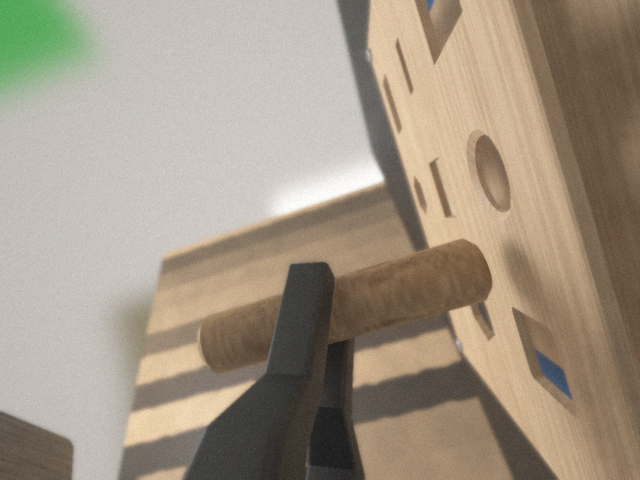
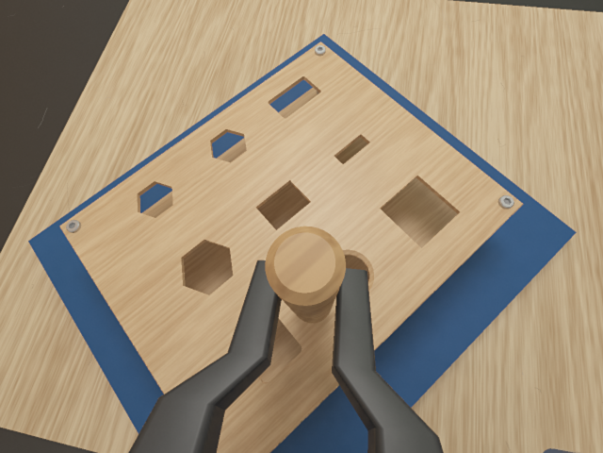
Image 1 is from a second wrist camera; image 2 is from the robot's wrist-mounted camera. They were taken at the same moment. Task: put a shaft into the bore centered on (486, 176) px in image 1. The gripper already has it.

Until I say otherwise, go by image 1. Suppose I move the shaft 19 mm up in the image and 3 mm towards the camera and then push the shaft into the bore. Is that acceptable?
Yes. It's already straight, so go ahead.
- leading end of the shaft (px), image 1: (481, 266)
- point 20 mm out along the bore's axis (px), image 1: (398, 204)
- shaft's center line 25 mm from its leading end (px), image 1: (375, 297)
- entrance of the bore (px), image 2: (348, 274)
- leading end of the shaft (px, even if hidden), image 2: (312, 303)
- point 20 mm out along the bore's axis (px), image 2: (353, 263)
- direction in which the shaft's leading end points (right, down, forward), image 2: [0.05, 0.33, 0.94]
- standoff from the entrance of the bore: 6 mm
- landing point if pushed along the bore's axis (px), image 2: (312, 304)
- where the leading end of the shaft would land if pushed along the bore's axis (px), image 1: (510, 258)
